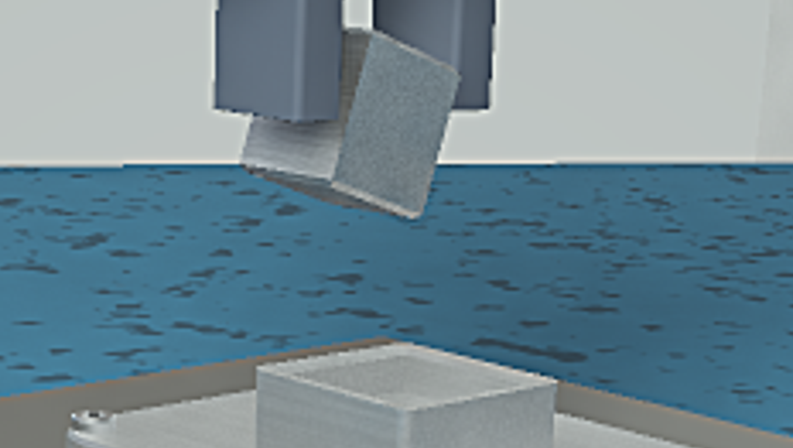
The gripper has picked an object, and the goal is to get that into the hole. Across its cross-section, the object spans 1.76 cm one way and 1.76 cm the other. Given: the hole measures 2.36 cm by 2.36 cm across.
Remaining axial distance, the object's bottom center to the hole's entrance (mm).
21.2 mm

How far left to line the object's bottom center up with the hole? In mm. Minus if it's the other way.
-11.2

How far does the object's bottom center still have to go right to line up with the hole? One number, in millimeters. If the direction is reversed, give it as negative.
11.2

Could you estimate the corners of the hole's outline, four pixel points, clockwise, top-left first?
[277, 368], [405, 347], [535, 380], [407, 404]

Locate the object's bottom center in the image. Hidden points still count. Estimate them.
[329, 195]

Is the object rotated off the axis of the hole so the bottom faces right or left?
left

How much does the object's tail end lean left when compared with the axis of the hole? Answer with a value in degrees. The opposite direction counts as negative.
-12.9

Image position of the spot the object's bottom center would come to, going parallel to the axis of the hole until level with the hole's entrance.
[322, 353]

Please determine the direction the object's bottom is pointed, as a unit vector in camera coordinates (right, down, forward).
[-0.27, 0.96, 0.07]

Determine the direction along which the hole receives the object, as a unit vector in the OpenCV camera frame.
[-0.04, 0.95, 0.30]

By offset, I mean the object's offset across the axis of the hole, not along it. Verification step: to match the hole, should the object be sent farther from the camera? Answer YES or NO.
NO

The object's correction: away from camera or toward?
Toward the camera.

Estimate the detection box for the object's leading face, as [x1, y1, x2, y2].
[245, 172, 412, 218]

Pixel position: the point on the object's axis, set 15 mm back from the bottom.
[359, 83]

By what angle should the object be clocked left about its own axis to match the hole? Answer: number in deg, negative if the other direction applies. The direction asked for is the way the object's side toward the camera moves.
0.0

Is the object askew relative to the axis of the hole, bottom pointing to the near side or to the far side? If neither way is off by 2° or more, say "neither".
near side

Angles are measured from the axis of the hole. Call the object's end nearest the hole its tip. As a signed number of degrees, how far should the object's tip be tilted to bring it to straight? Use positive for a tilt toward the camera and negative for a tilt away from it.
-14.0°

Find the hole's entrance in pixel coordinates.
[406, 374]

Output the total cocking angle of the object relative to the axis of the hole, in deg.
18.9
